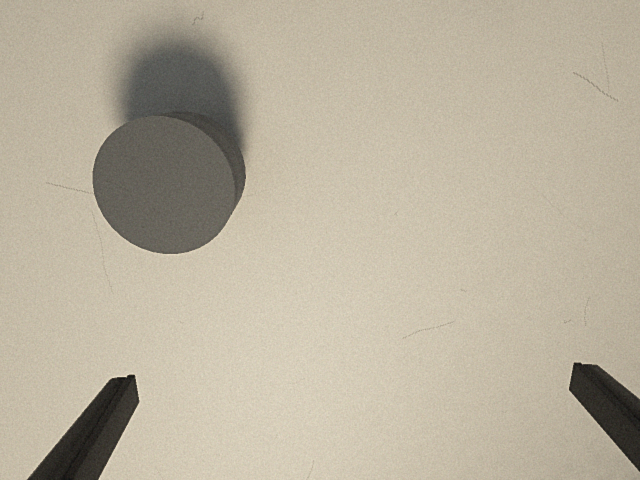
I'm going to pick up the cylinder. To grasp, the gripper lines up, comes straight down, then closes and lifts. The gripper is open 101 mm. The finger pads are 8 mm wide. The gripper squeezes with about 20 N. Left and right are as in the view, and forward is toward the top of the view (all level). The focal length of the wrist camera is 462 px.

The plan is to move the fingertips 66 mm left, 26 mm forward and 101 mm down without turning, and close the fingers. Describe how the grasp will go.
It's held firmly, and lifts cleanly.

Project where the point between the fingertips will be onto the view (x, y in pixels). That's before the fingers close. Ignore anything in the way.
[177, 185]

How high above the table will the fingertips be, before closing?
22 mm

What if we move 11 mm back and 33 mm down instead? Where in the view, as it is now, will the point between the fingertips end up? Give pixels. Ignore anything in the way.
[344, 348]

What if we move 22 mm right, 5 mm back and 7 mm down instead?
[439, 380]

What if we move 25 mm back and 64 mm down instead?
[337, 335]
